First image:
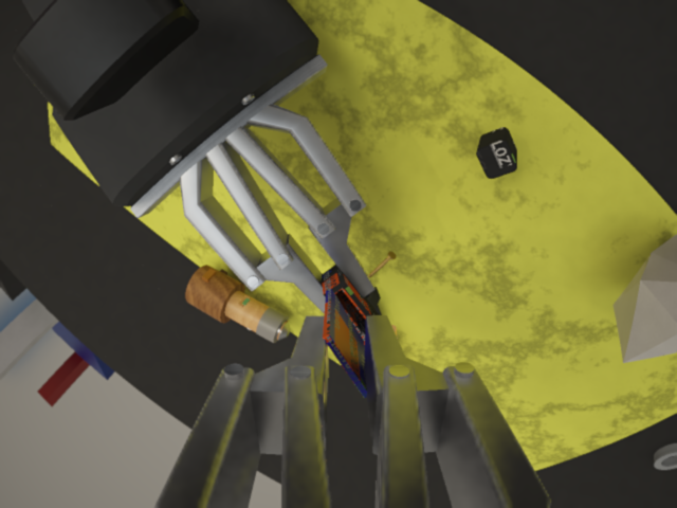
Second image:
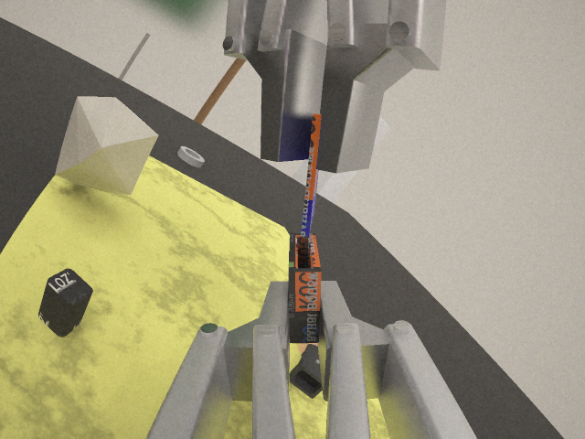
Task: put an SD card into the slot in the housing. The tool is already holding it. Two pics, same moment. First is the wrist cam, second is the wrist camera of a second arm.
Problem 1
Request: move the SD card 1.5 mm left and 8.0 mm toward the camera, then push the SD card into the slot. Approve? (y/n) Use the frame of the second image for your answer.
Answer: No. That move goes the wrong way. Tilt the SD card's rear end 6 degrees left, pivoting on its leading end. Roll it 7 degrees counterclockwise, as seen from its rear end. Move the SD card 1.5 mm left and 8.0 mm away from the camera. Then slide it straight in.
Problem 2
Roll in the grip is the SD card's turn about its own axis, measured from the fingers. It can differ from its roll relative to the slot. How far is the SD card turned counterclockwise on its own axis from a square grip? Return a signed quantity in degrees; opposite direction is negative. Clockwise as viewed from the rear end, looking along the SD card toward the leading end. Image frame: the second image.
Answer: 29
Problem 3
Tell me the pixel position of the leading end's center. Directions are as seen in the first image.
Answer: [345, 316]
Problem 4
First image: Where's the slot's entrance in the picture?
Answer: [357, 317]
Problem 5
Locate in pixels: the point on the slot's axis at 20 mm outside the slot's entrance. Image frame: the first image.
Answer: [364, 340]
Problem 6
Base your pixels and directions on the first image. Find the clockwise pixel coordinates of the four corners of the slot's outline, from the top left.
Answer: [333, 296], [342, 289], [380, 338], [372, 343]
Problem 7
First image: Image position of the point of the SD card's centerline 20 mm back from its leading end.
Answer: [346, 346]
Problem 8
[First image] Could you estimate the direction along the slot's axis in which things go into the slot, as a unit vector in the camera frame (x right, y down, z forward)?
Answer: [-0.07, -0.23, 0.97]
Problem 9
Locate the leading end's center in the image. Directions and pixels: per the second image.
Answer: [308, 223]
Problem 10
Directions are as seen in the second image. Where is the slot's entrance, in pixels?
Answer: [303, 250]
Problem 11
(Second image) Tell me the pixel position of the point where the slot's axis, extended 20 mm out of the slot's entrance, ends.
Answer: [303, 191]
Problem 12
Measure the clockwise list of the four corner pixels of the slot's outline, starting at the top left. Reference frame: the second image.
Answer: [297, 235], [308, 235], [311, 267], [297, 267]
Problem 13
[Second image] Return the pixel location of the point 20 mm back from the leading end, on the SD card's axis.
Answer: [315, 156]
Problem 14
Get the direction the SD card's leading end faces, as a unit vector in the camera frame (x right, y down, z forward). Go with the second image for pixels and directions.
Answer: [-0.09, 0.95, 0.30]
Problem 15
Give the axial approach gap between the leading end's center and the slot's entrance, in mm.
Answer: 12.1 mm
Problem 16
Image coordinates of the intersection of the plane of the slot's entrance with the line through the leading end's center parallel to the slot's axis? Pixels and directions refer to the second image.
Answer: [307, 260]
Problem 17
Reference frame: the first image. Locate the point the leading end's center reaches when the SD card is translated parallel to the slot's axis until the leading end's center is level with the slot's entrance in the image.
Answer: [342, 304]
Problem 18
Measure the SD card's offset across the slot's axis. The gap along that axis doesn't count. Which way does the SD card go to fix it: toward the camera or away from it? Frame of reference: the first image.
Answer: Away from the camera, 7.0 mm.
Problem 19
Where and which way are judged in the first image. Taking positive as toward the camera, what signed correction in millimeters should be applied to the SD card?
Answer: -7.0 mm
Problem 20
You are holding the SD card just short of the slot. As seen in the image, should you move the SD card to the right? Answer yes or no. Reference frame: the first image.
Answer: Yes
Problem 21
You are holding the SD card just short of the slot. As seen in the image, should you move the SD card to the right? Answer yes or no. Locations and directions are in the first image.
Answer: Yes
